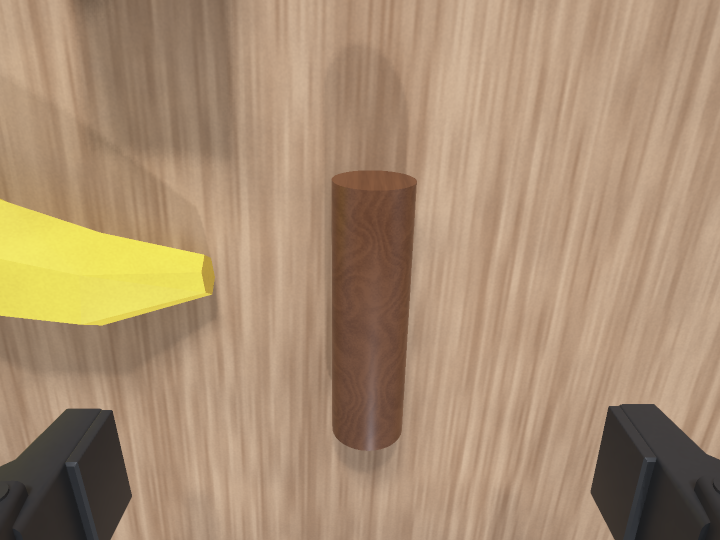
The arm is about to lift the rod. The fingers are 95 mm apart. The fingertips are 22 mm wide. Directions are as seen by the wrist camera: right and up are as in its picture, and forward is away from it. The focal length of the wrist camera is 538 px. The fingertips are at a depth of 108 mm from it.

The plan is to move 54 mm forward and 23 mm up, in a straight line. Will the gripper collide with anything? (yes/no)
yes

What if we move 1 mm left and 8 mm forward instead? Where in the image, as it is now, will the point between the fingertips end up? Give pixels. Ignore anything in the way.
(355, 439)

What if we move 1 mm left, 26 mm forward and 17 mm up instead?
(355, 347)

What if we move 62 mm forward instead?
(360, 385)
